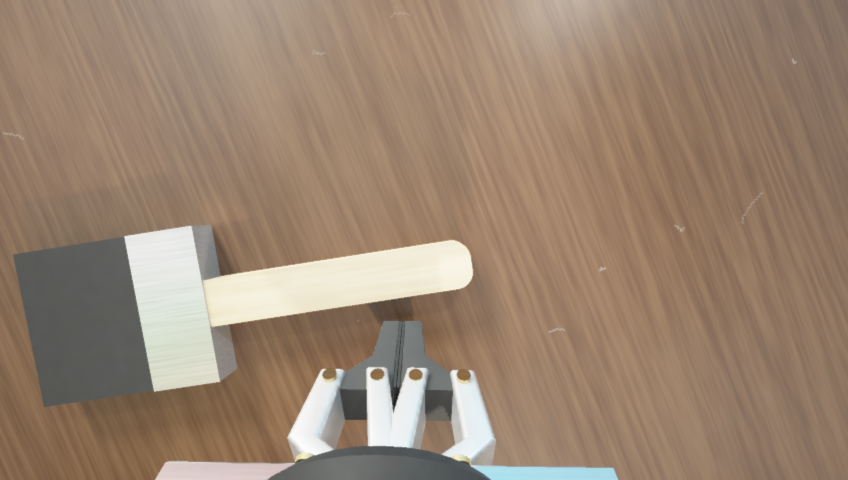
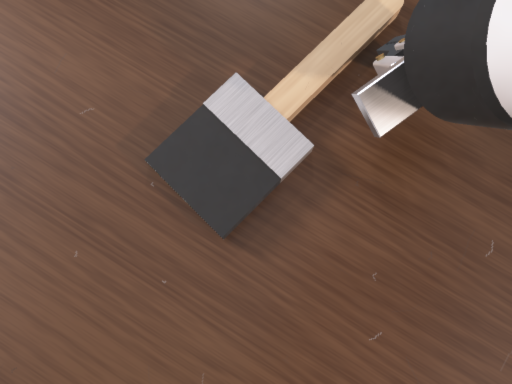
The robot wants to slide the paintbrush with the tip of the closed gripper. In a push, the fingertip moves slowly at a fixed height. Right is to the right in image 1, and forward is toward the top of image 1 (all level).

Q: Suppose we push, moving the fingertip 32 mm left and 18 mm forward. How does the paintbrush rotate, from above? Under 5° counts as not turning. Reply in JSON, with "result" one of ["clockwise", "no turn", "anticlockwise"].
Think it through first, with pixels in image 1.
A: The push goes from (403, 335) to (321, 289).
In image 1, it goes mostly left.
The center of mass is at (202, 302). Projected to the push's height, it's at (198, 304).
The push's line passes above the center of mass.
Pushing left, above the center of mass, turns it counterclockwise.
Answer: {"result": "anticlockwise"}
